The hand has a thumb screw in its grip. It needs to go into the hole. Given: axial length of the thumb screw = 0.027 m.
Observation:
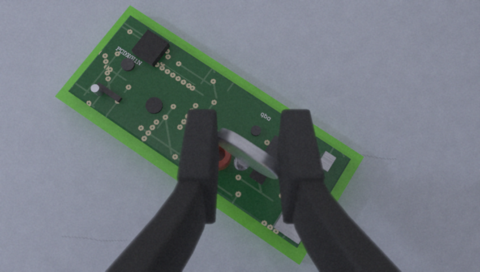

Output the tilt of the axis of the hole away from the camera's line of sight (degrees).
8.4

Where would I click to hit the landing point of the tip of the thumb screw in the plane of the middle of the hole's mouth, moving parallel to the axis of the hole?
[240, 165]

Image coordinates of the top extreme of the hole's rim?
[217, 145]

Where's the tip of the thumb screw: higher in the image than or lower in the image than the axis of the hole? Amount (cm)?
0.4 cm lower

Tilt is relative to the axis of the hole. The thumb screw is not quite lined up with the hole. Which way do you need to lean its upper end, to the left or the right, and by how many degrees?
To the left, 3.0°

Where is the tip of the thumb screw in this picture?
[241, 163]

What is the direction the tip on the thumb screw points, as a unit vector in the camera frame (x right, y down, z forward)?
[-0.09, 0.20, 0.98]

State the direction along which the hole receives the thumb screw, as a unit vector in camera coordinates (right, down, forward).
[-0.04, 0.19, 0.98]

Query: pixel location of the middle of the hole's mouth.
[217, 153]

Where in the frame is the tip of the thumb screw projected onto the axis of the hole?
[216, 150]

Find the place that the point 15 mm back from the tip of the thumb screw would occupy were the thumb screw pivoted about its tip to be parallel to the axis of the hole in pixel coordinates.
[243, 156]
